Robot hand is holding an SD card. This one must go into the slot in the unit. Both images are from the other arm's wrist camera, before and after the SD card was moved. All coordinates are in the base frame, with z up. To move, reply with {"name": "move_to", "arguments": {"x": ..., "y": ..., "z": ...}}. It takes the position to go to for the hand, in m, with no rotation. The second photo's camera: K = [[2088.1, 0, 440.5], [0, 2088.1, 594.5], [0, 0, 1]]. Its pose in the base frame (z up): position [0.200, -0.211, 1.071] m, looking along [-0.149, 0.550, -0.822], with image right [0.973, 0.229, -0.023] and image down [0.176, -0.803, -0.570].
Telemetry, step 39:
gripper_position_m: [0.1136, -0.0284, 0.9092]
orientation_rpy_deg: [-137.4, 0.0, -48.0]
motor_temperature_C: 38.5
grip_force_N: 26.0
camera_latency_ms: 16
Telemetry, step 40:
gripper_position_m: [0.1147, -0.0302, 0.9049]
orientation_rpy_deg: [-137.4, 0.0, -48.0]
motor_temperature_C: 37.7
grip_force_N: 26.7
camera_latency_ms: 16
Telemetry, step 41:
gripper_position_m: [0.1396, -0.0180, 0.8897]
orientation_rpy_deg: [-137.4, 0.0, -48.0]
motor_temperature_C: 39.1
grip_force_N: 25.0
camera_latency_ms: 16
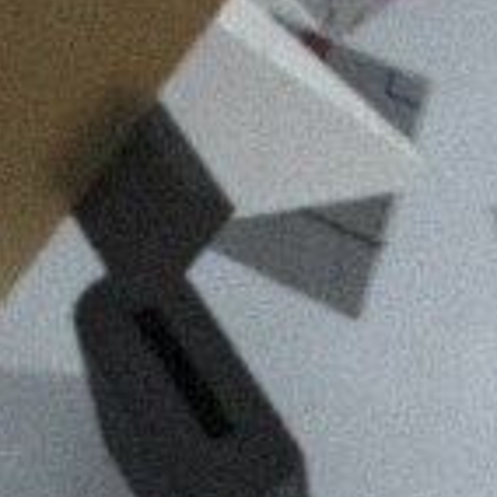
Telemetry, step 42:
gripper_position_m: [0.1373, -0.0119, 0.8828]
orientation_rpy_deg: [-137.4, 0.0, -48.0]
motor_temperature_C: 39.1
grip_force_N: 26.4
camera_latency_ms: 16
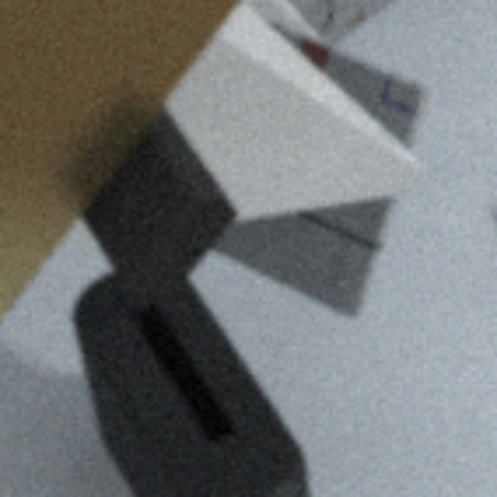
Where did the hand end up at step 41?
[0.1396, -0.0180, 0.8897]

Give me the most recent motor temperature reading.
39.1 C
